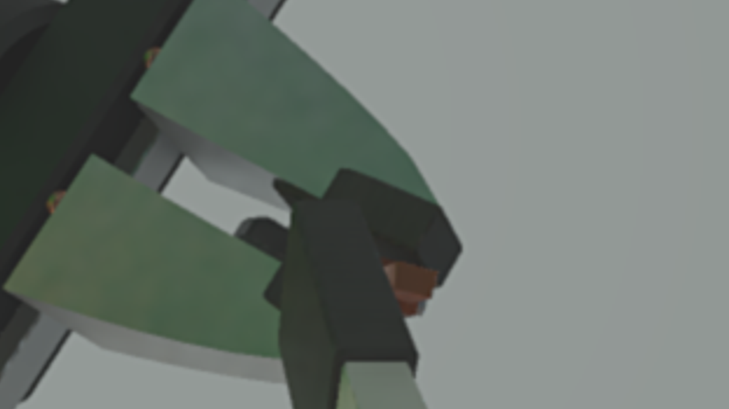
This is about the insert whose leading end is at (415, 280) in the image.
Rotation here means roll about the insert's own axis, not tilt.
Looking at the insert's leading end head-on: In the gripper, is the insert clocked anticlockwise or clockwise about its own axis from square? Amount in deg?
18° anticlockwise
